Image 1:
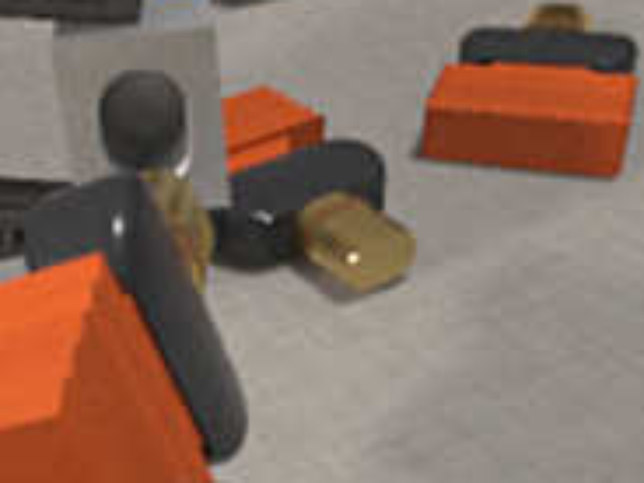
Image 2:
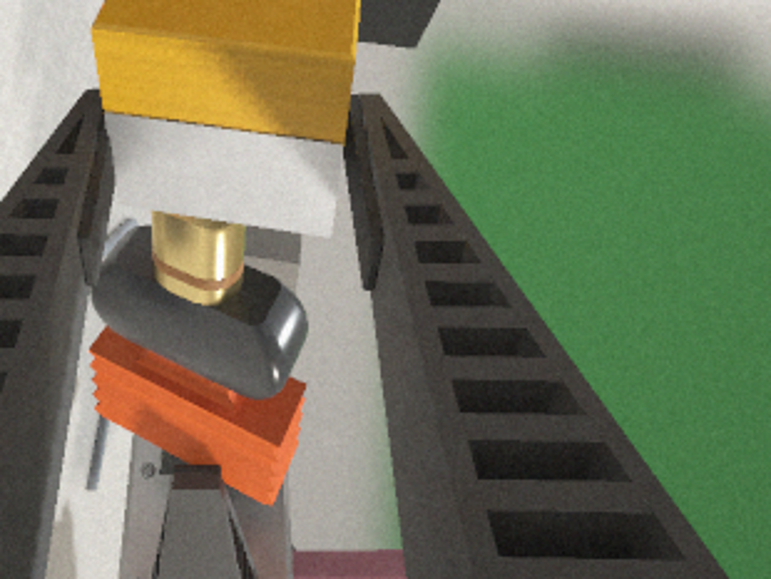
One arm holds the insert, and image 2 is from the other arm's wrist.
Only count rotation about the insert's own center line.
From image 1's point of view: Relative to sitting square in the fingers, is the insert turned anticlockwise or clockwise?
Anticlockwise
